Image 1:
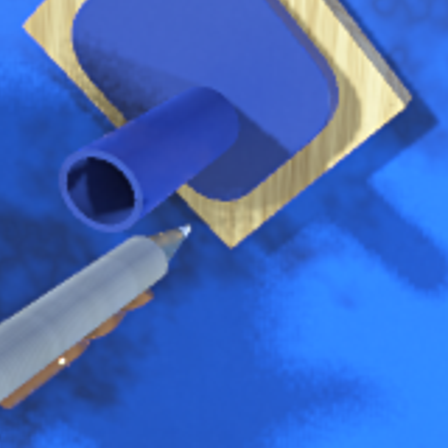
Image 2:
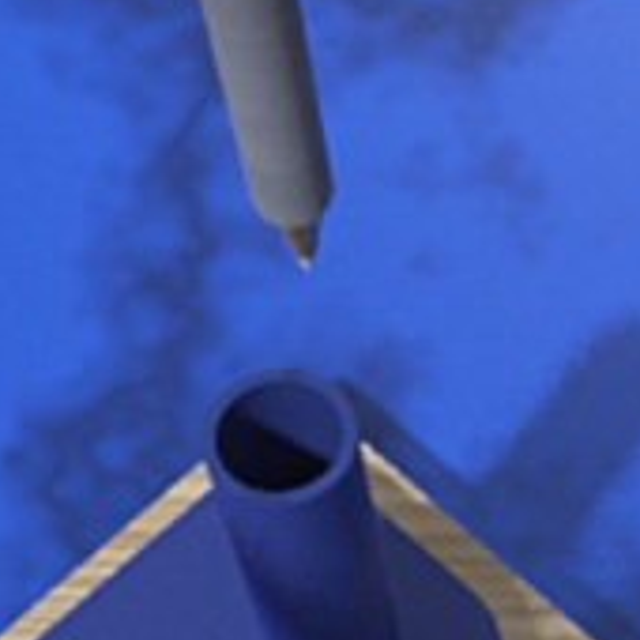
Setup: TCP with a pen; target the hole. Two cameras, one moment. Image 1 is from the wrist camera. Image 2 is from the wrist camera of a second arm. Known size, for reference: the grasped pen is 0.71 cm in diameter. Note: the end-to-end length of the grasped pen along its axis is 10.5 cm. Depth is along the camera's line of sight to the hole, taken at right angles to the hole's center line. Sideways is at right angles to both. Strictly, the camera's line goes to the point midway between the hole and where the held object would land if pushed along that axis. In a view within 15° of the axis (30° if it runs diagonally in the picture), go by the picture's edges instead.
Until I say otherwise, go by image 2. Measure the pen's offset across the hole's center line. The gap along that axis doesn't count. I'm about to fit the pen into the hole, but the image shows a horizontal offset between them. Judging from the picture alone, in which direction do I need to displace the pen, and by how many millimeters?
Left, 6.2 mm.
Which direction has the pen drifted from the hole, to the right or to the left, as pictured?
It has drifted to the right.
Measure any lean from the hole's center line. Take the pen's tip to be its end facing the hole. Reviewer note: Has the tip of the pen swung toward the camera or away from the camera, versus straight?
The tip has swung 7.0° away from the camera.
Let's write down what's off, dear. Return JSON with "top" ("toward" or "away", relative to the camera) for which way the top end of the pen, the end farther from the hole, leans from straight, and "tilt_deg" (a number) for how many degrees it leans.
{"top": "toward", "tilt_deg": 7.0}
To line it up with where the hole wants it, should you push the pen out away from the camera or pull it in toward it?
Pull in
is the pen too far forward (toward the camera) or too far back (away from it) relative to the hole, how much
too far back, 14.8 mm
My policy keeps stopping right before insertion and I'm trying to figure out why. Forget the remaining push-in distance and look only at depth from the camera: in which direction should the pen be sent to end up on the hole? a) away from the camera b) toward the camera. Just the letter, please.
b
